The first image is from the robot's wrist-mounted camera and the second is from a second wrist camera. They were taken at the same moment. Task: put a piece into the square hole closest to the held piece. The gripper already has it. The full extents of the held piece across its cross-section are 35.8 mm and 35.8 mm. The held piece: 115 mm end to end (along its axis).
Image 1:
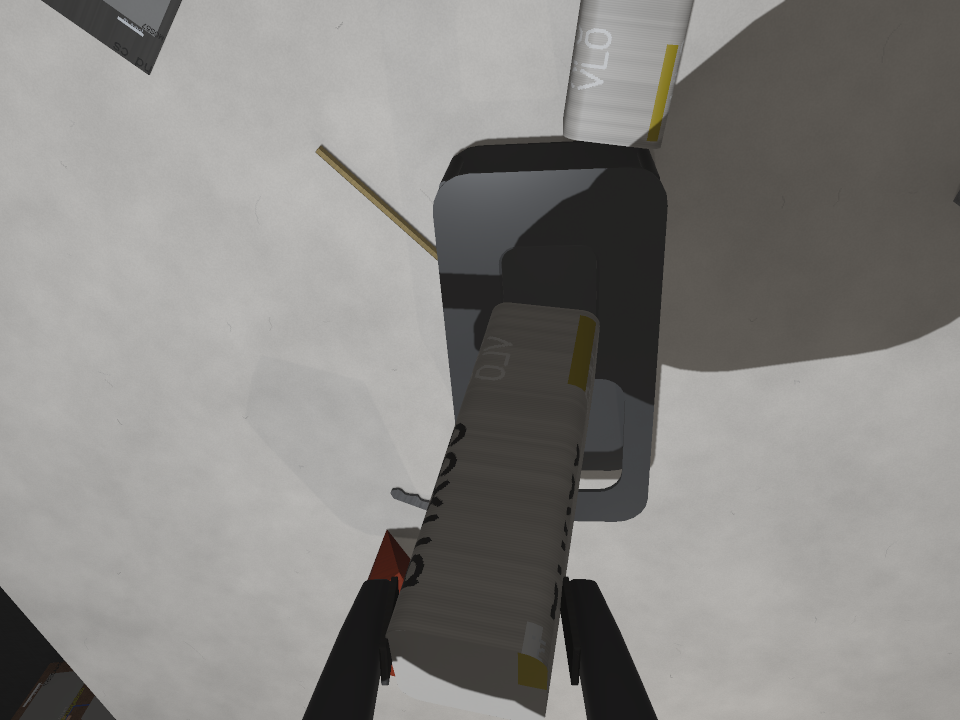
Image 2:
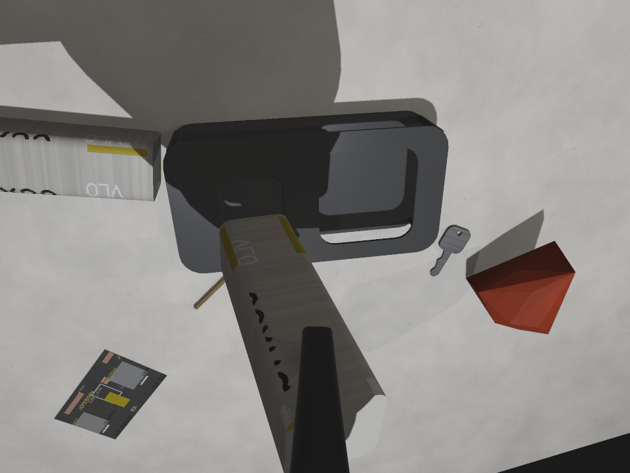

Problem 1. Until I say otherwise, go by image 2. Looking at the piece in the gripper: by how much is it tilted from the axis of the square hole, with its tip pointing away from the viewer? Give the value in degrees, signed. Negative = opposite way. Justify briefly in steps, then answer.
Tip at (254, 245)
50 mm back along its center line: (281, 309)
If it were straight, that would be at (259, 301)
The difference has a component of 12.3 px away from the viewer
At about 1.85 px/mm, that's 12.3 / 1.85 = 6.6 mm
Its tail end leans asin(6.6 / 50) = 8° that way, so its tip points toward the viewer
So: -8

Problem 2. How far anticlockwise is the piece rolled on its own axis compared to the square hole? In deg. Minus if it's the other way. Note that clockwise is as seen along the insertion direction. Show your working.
Across its tip, its midline runs from (220, 250) to (286, 240)
Matched to the square hole, that would run from (220, 252) to (286, 239)
So it's rolled about 4° clockwise
So: -4

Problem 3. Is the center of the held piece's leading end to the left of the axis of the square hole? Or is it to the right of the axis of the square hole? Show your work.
Tip at (254, 245), square hole at (252, 207)
Gap along the axis ≈ 45.7 mm
Pushed straight in, it lands at (251, 209)
Its miss has a component of 1.6 px to the left
Scale that way ≈ 1.65 px/mm
Offset = 1.6 / 1.65 = 1.0 mm
So: Left

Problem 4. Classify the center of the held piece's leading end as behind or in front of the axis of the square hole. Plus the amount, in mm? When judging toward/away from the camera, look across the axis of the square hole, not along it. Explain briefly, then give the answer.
Image 2: tip at (254, 245), square hole at (252, 207)
Image 1: tip at (544, 347), square hole at (549, 291)
Let g be the gap along the axis, d the offset away from image 2's camera, and s the offset to the right in image 2
s ≈ -1.0 mm
In image 2 it looks 19.8 mm out along the axis: 0.41 g + 0.91 d = 19.8
In image 1 it looks -1.0 mm across the axis (right is positive): -1.0 d + 0.05 s = -1.0
Solving: g = 46.2 mm, d = 1.0 mm
So: 1.0 mm behind

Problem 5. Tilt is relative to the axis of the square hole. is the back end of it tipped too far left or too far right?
right

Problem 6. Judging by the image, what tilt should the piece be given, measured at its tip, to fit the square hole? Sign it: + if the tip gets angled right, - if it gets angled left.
11°

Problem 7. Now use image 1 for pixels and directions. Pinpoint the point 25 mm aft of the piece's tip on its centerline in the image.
(532, 399)

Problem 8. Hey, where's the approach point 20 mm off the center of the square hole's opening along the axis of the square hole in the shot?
(548, 315)

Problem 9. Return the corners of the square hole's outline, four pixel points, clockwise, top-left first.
(500, 249), (597, 246), (595, 332), (505, 333)

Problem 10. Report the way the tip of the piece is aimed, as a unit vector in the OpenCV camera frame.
[0.22, -0.66, 0.72]

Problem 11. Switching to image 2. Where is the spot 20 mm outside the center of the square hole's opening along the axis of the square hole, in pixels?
(254, 222)

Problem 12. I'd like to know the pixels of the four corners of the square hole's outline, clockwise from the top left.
(218, 182), (281, 177), (284, 231), (225, 237)

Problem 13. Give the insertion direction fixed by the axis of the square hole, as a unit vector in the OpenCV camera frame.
[-0.15, -0.47, 0.87]

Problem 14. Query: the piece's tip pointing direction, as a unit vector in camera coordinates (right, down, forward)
[-0.34, -0.55, 0.76]

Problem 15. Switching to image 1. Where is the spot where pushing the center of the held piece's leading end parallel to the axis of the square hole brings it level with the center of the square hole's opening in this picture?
(546, 289)

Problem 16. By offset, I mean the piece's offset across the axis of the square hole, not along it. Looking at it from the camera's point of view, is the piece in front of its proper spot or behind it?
front

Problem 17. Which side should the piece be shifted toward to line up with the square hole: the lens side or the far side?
the far side

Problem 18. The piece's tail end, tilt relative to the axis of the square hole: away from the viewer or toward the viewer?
Away

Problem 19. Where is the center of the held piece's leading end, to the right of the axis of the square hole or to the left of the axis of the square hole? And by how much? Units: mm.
1.0 mm left

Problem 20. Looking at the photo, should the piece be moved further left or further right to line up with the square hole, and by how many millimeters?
Further right, 1.0 mm
